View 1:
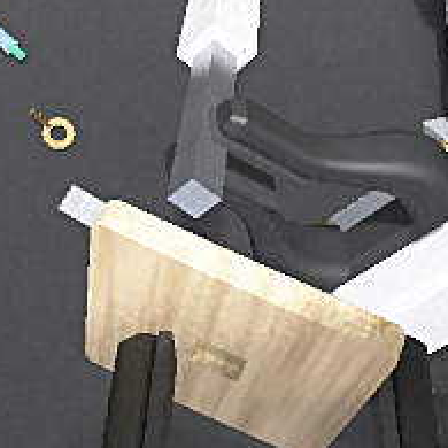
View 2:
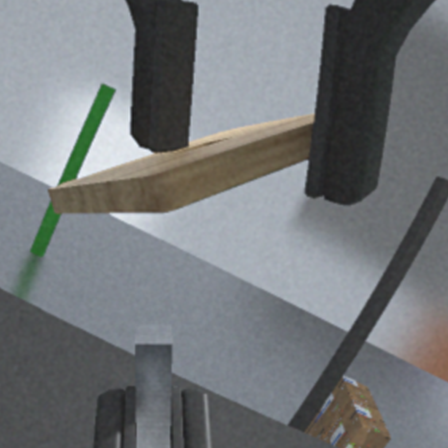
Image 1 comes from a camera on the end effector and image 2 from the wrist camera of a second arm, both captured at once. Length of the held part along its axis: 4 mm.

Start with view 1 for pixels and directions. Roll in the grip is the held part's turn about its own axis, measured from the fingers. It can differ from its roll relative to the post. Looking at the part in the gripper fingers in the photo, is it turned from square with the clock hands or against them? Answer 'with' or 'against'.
with

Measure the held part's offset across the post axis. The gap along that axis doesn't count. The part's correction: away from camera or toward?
Away from the camera.

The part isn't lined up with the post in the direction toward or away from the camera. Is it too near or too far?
Too near

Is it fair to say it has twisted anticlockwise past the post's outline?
Yes

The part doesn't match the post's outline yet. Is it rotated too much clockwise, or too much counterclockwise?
It's rotated too much counterclockwise.

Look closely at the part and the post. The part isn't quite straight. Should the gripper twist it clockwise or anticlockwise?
clockwise

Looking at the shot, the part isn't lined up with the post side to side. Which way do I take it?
Left

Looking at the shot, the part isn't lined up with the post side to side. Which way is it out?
Right

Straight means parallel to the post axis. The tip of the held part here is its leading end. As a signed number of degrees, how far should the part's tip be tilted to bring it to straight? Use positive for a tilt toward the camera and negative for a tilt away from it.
-8°

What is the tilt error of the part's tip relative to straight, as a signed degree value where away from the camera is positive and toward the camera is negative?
-8°

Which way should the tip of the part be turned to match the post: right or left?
Left

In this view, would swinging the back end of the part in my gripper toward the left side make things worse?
Yes
